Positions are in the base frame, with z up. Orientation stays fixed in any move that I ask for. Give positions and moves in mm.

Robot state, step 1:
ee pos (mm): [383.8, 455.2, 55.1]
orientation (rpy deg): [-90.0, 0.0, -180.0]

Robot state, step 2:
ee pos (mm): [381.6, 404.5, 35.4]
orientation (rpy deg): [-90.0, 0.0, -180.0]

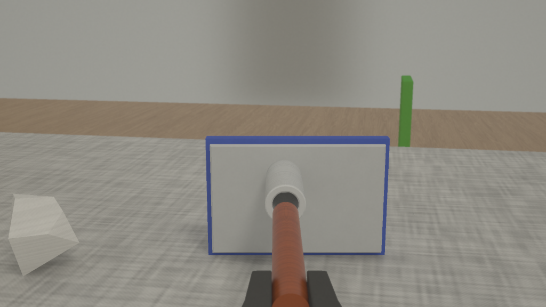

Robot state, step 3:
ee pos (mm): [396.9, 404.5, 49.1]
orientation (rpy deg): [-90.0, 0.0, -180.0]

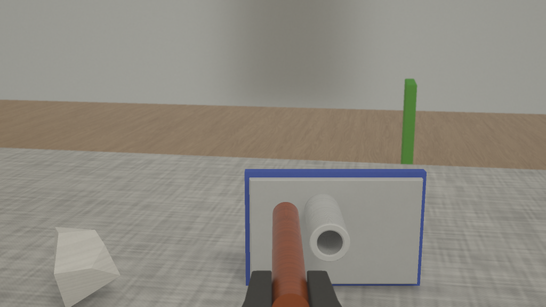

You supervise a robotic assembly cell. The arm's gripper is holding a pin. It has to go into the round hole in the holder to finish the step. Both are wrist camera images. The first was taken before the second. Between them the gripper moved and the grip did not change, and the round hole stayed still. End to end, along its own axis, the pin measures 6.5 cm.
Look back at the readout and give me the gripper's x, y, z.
[396.9, 404.5, 49.1]

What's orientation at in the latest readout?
[-90.0, 0.0, -180.0]
